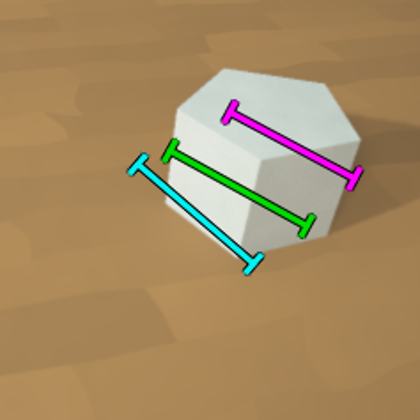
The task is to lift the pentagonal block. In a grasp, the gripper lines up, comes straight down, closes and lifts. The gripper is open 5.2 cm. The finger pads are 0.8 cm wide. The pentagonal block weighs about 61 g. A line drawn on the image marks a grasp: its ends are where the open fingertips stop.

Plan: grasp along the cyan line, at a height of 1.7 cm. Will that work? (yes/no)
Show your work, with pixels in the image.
Open fingertips: [137, 164] and [253, 263]
Way in: clear.
Between the pads: nothing. They close 0.6 cm to the side of it.
Answer: no
